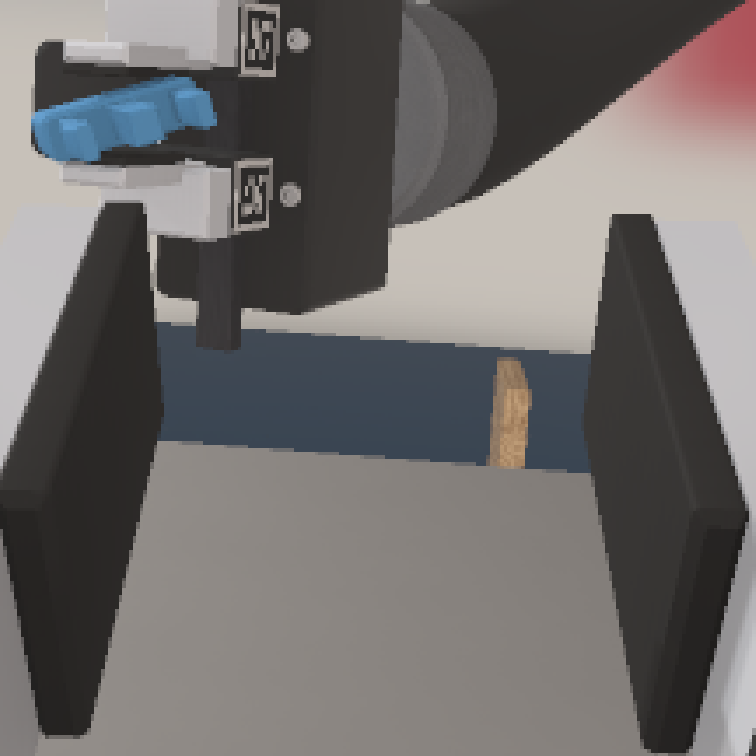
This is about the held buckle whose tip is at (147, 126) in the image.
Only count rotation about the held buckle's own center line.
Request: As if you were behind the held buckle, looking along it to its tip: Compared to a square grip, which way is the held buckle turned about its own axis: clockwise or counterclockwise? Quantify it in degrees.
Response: Clockwise, 18°

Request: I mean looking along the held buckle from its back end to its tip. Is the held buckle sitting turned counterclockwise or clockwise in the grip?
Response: Clockwise

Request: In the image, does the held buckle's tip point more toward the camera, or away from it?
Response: Toward

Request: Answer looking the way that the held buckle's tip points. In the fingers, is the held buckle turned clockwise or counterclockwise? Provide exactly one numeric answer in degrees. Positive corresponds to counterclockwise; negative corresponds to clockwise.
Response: -18
